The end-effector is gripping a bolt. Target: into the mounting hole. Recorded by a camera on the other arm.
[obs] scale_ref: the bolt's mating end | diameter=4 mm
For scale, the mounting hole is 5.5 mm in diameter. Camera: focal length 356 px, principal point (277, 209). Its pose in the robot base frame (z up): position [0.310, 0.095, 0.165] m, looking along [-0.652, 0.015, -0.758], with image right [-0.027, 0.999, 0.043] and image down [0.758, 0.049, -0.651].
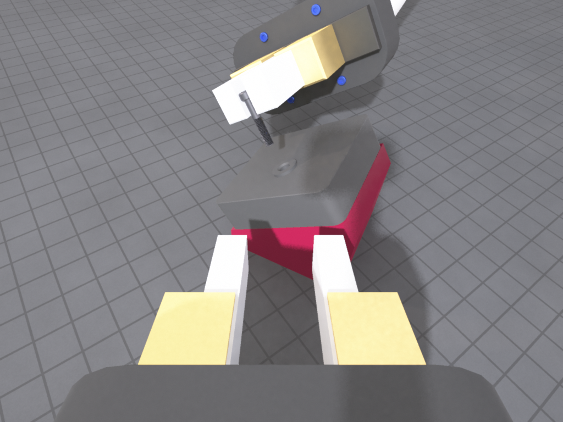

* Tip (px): (270, 144)
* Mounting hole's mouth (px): (283, 166)
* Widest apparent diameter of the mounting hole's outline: 12 px
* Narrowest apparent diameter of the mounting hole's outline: 5 px
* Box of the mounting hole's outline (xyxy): [278, 163, 289, 170]
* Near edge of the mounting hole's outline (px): (285, 168)
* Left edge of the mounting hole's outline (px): (278, 169)
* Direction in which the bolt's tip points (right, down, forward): [0.42, 0.82, 0.40]
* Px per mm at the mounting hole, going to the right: 2.1
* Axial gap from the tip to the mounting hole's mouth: 13.2 mm
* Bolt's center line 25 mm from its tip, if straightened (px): (242, 96)
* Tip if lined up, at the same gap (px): (270, 143)
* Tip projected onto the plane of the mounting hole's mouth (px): (283, 167)
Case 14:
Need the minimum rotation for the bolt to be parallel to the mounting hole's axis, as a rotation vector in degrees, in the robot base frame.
[2, 6, 4]
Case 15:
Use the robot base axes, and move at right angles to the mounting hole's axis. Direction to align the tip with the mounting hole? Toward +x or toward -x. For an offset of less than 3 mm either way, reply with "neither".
neither
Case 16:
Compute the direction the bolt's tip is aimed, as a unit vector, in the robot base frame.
[0.35, 0.46, -0.81]
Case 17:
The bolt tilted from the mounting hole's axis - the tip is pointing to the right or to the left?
Left
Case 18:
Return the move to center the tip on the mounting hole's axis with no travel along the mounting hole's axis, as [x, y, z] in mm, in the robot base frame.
[-0.9, 0.3, -0.1]
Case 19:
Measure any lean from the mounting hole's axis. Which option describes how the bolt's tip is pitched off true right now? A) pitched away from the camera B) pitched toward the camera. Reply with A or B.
B
